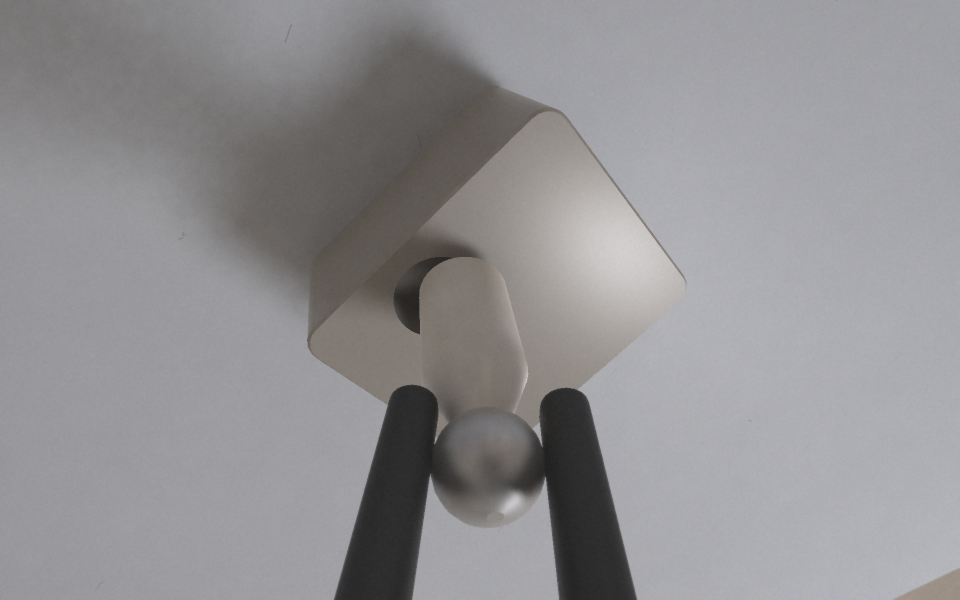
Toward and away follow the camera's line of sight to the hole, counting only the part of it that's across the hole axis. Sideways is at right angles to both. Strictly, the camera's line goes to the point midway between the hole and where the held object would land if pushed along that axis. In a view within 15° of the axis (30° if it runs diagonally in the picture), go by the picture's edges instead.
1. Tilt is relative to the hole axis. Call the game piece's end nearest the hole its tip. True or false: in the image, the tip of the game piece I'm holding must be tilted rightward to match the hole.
False
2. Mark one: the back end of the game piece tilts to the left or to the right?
left
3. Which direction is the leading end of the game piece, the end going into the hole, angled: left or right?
right
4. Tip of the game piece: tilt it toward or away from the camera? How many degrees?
Away, 3°
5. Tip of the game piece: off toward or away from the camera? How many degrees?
Toward, 3°
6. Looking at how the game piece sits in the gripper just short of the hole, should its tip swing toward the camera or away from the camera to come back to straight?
Its tip should swing 3° away from the camera.
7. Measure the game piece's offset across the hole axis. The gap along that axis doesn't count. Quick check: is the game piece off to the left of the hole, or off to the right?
It's off to the right.
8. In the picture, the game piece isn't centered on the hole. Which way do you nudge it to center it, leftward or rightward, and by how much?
Leftward, 5.5 mm
